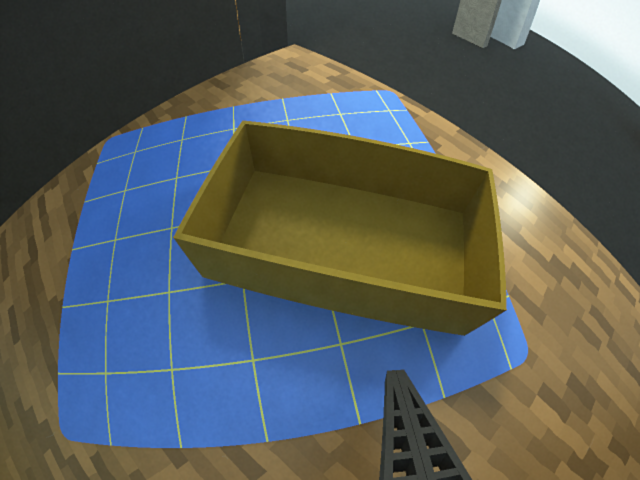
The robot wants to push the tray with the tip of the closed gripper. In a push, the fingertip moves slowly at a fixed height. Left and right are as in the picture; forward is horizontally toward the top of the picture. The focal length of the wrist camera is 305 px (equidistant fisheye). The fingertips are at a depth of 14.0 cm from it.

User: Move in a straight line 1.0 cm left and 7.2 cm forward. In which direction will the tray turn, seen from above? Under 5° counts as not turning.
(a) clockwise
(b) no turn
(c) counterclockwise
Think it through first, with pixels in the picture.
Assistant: The push goes from (394, 375) to (366, 251).
In the picture, it goes mostly up.
The center of mass is at (349, 227). Projected to the push's height, it's at (353, 206).
The push's line passes through the center of mass.
Pushing up, through the center of mass, slides it with almost no turn.
Answer: b
